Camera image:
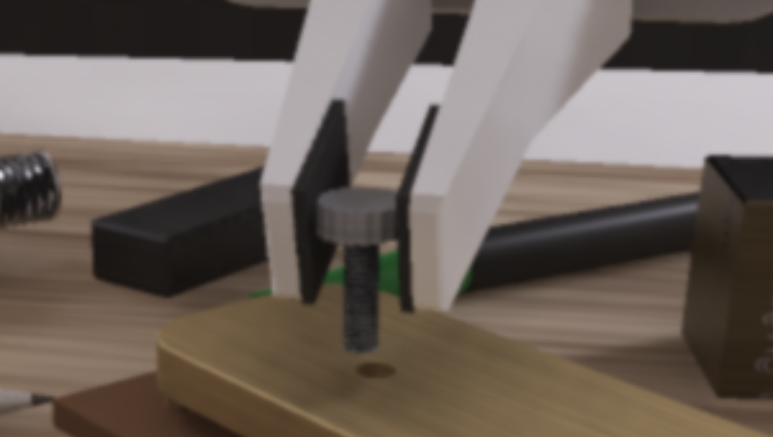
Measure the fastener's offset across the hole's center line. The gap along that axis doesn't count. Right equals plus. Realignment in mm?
2 mm

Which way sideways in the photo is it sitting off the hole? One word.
left

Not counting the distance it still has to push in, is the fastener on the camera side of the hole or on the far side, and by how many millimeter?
On the far side, 2 mm.
